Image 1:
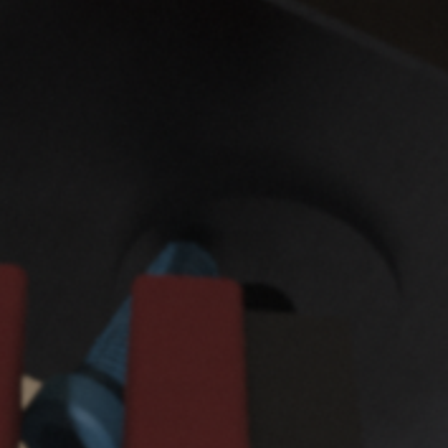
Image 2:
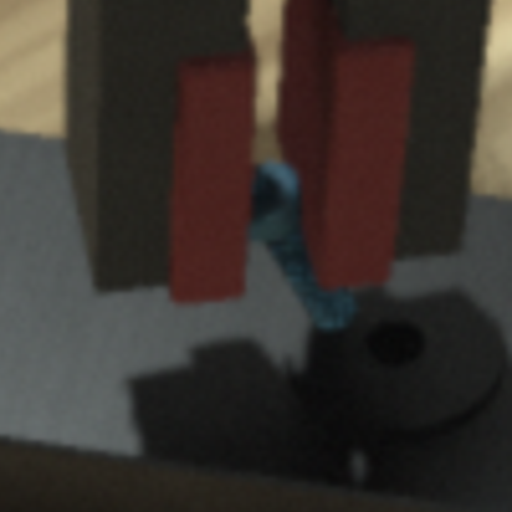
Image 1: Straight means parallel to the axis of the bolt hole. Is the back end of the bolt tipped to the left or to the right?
left
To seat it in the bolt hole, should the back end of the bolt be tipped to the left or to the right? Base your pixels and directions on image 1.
right
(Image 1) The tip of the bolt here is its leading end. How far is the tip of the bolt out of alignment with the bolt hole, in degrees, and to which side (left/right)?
20 degrees, right
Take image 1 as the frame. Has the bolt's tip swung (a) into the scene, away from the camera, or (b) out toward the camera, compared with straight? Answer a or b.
b
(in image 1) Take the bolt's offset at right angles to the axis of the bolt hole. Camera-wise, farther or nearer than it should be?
Nearer
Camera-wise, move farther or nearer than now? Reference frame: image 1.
Farther
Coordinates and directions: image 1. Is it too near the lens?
Yes
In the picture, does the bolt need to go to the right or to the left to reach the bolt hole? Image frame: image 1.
It needs to go to the right.
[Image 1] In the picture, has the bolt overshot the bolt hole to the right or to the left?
It has overshot to the left.
